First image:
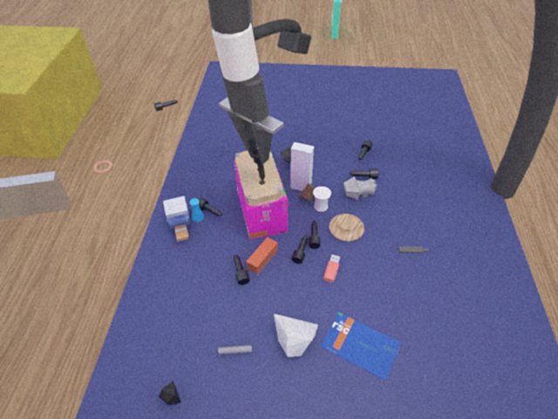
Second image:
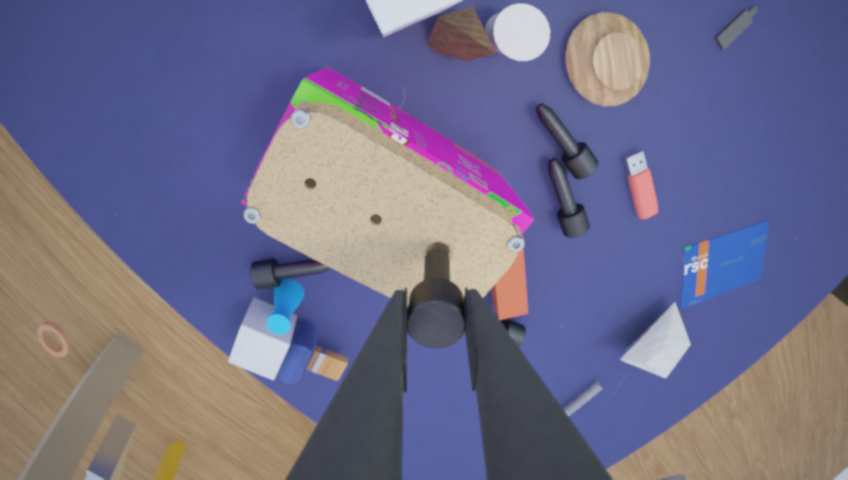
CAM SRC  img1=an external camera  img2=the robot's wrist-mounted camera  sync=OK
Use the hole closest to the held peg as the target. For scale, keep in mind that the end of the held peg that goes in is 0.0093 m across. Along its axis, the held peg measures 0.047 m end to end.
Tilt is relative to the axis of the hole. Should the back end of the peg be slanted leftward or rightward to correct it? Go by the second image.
It should be slanted rightward.
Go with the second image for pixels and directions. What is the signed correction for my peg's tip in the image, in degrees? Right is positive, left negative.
-2°
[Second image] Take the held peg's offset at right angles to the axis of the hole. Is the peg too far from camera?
No
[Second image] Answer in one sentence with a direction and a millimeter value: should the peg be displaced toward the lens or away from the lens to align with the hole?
It should be displaced 2.7 mm away from the lens.
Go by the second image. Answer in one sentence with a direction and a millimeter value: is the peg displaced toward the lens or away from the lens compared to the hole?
It is displaced 2.7 mm toward the lens.
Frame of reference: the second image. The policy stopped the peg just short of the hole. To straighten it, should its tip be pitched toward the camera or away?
Its tip should be pitched toward the camera.
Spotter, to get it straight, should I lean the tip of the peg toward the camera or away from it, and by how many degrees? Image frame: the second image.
Toward the camera, 5°
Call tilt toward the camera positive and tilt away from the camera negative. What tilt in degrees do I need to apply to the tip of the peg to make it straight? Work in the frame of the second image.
+5°
